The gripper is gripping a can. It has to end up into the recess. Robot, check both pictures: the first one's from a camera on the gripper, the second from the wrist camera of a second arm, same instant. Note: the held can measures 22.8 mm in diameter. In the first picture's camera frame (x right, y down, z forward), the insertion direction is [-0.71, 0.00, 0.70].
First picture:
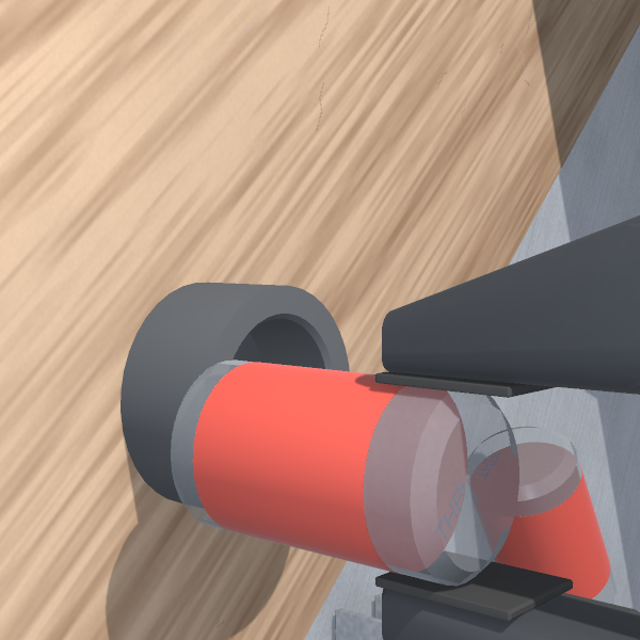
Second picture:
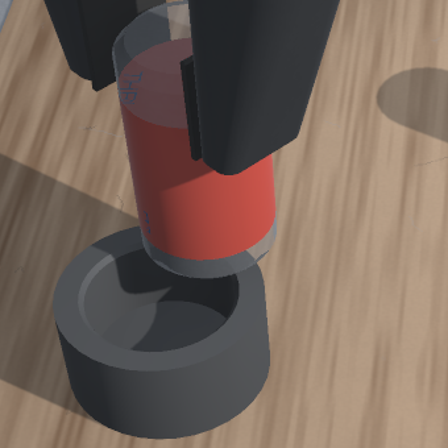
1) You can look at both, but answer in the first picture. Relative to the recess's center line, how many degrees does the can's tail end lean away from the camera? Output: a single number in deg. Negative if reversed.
0
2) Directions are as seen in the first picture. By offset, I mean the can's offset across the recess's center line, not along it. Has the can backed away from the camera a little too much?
No
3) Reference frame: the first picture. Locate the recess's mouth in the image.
[282, 403]
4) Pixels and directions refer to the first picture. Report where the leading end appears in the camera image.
[217, 440]
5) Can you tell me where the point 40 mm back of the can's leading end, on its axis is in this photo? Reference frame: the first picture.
[478, 486]
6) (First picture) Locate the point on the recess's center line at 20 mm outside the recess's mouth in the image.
[397, 418]
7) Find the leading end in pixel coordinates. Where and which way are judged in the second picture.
[210, 240]
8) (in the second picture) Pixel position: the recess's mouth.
[158, 293]
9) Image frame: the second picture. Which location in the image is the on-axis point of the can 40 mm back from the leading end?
[186, 37]
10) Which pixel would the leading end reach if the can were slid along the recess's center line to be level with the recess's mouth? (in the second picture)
[210, 241]
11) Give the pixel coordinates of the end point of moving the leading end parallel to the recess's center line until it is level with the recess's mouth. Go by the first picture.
[216, 440]
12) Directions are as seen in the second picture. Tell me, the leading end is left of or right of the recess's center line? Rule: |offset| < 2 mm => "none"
right
